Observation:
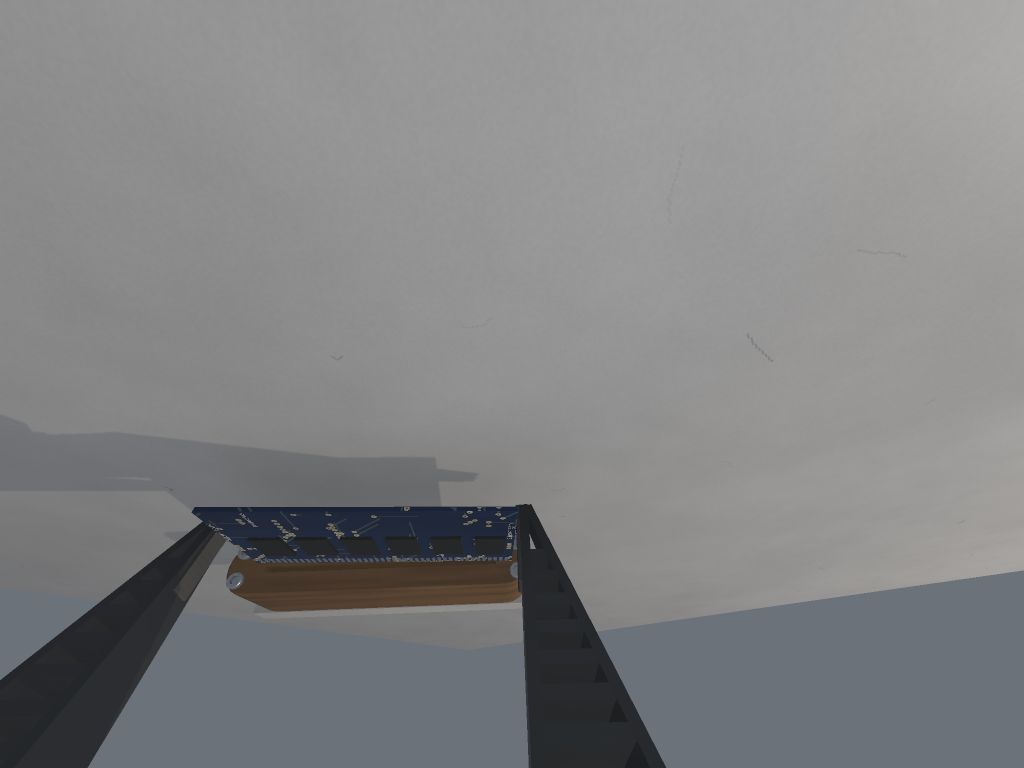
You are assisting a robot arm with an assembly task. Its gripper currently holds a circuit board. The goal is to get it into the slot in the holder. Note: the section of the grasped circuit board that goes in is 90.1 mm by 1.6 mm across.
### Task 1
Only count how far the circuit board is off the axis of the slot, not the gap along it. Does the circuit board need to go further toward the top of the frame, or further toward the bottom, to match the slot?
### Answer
Further toward the top
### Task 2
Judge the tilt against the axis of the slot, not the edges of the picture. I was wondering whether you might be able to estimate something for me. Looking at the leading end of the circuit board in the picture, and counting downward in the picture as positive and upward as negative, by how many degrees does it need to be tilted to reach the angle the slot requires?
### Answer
-2°
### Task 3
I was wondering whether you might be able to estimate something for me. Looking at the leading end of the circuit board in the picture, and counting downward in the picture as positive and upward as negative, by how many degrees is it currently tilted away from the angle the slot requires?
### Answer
+2°
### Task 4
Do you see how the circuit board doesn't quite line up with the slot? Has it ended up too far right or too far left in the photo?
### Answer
It's ended up too far right.
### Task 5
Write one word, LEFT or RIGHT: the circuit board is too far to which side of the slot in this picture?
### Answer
RIGHT
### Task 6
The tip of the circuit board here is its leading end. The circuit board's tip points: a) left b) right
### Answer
a
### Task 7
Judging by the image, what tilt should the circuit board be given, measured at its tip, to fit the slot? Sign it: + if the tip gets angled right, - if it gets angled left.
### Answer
3°
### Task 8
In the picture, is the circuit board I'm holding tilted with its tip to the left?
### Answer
Yes
